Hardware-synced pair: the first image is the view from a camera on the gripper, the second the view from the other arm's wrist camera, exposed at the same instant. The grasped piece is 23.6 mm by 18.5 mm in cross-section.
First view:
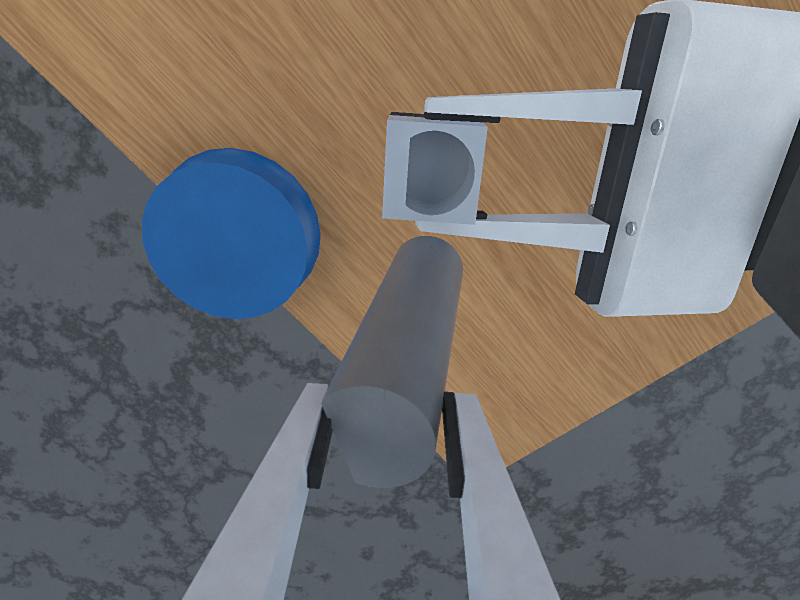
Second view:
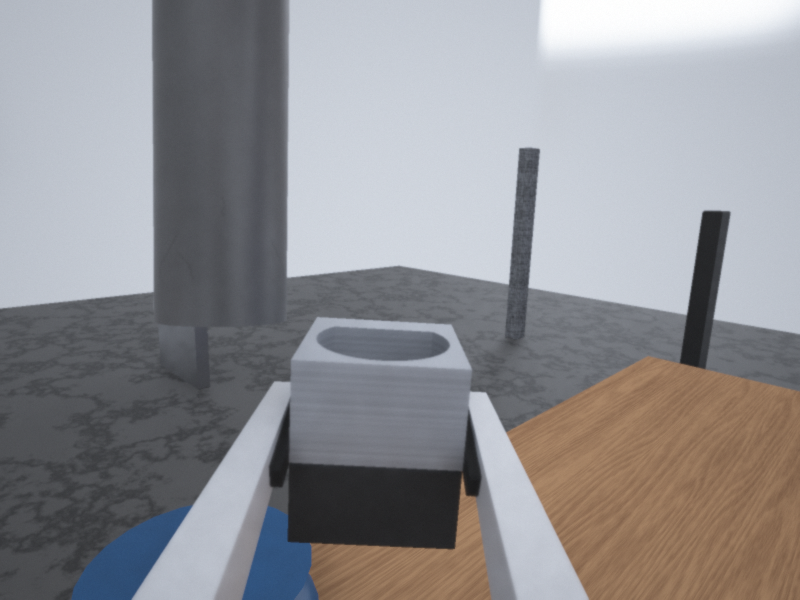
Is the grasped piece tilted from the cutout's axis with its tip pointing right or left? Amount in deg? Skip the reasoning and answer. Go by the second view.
1° right

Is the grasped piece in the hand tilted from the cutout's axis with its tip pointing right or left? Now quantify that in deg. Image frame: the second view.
1° right

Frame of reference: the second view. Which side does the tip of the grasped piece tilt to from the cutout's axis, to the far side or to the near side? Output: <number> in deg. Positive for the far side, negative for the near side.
-9

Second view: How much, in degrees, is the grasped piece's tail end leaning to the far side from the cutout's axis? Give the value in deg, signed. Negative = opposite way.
9

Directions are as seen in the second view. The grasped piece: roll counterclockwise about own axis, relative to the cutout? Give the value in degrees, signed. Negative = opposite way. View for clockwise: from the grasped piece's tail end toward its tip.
21

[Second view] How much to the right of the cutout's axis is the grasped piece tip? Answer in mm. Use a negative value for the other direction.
-30.3

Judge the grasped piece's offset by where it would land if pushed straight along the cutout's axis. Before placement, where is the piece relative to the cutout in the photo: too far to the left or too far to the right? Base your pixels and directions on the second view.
It's too far to the left.
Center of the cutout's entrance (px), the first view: (432, 174)
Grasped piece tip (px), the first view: (427, 270)
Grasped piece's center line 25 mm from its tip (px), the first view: (416, 303)
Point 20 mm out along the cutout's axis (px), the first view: (435, 187)
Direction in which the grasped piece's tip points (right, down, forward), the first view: [0.17, -0.43, 0.89]
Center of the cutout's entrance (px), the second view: (383, 339)
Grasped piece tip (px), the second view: (222, 320)
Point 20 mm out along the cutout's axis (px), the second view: (389, 235)
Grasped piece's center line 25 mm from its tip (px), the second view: (223, 186)
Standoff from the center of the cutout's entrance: 2.3 mm
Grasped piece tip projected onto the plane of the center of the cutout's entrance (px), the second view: (222, 331)
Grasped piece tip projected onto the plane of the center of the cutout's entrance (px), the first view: (427, 267)

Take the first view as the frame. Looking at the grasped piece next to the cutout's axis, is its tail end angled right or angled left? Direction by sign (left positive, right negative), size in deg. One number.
9

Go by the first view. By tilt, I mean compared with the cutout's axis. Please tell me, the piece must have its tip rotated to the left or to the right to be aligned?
To the left.

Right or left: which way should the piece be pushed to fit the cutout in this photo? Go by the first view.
It should be pushed to the right.

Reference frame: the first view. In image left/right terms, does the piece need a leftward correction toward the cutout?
No
